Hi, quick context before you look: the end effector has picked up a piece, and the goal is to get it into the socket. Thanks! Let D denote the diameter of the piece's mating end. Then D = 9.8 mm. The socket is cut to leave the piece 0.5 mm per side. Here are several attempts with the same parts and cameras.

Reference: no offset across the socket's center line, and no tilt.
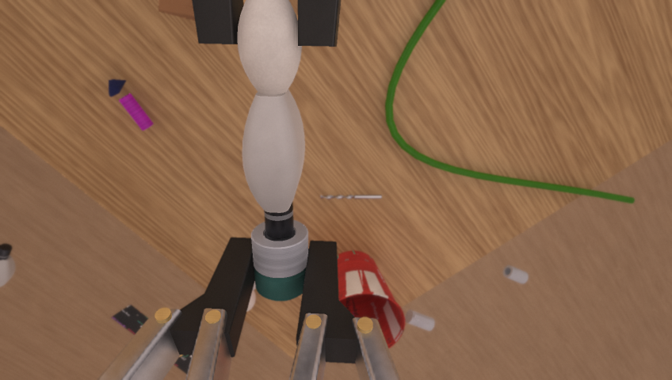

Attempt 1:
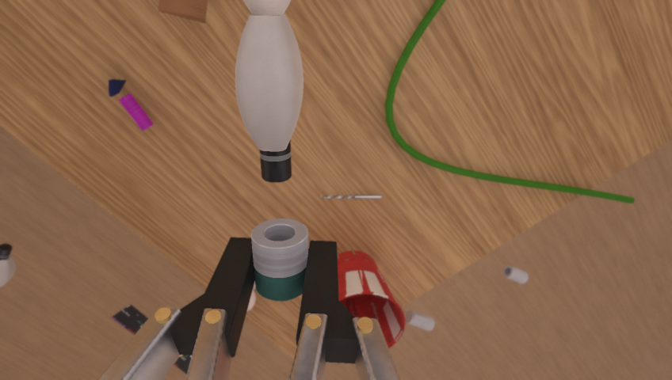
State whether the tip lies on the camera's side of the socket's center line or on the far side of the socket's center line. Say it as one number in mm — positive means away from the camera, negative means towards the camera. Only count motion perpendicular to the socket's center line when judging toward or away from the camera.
-0.1
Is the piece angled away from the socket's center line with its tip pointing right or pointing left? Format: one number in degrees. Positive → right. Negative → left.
0
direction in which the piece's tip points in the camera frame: [-0.01, 0.90, 0.44]
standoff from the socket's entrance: 21.2 mm

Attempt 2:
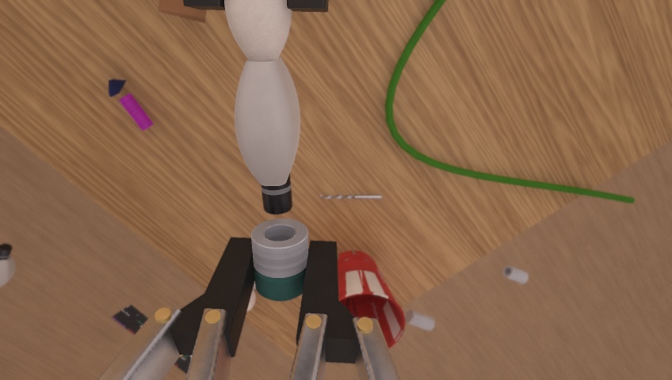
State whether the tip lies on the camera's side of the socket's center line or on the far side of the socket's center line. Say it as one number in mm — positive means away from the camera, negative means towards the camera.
0.1
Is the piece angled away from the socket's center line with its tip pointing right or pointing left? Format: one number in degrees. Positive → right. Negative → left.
2
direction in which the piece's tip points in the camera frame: [0.03, 0.90, 0.44]
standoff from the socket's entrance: 9.6 mm

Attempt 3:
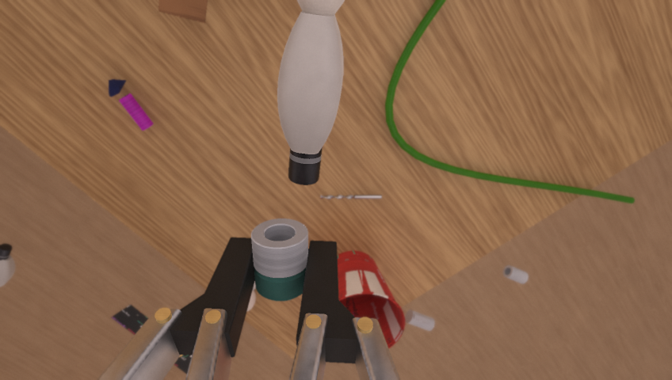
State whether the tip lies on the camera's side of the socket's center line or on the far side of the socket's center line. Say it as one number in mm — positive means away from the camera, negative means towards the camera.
-4.7
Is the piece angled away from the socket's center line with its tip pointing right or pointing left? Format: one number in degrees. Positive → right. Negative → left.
-6
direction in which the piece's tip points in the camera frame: [-0.12, 0.88, 0.46]
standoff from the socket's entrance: 22.4 mm

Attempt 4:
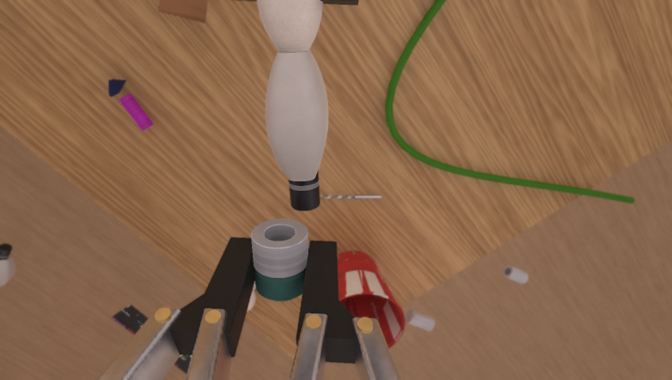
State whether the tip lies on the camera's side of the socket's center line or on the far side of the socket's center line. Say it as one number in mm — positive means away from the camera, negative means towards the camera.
-2.8
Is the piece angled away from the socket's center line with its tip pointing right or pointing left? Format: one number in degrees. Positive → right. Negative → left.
3
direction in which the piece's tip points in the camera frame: [0.04, 0.91, 0.40]
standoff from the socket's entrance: 11.9 mm

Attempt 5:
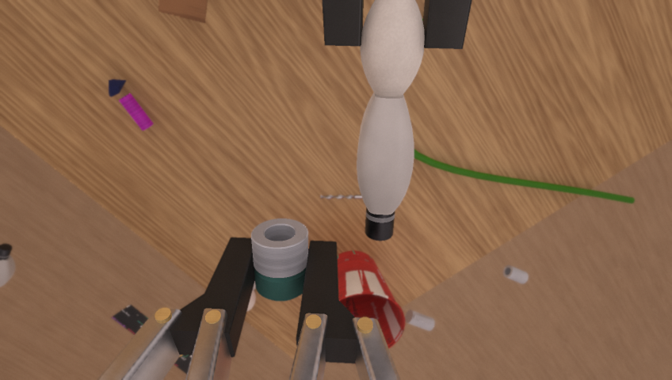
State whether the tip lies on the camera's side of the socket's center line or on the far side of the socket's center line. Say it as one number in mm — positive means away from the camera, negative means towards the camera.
-0.8
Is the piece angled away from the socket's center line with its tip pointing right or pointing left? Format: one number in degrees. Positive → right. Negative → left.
0
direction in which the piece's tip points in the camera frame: [-0.01, 0.90, 0.44]
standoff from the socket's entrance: 0.1 mm

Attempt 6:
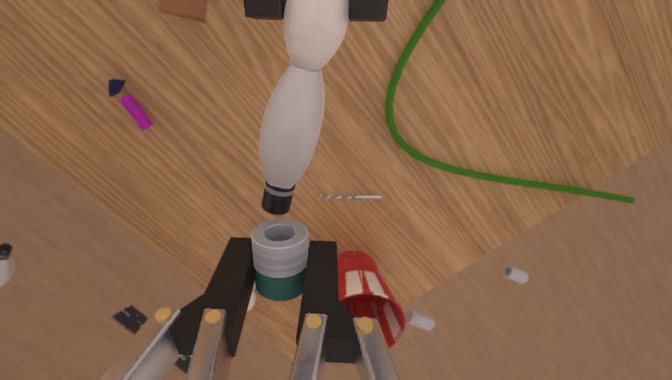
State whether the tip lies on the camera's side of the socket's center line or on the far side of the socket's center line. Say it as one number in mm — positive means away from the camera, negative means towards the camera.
1.7
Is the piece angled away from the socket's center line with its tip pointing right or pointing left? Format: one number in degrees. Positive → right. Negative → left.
-13
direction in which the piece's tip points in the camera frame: [-0.25, 0.87, 0.43]
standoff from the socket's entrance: 8.8 mm

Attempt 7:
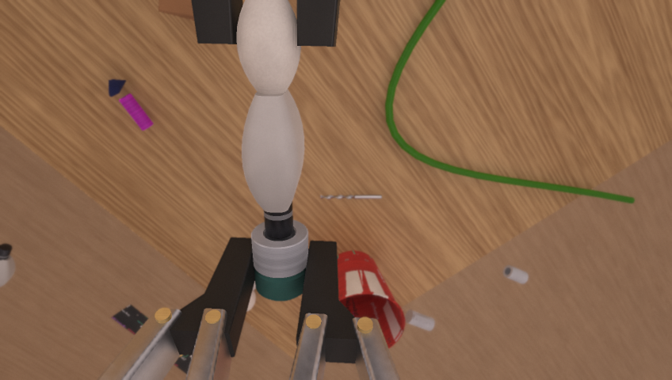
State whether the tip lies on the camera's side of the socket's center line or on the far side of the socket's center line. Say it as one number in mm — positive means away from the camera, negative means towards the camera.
0.0
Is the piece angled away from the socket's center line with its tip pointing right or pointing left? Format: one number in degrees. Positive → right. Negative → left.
0
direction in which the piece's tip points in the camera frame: [-0.01, 0.90, 0.44]
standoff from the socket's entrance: 0.2 mm
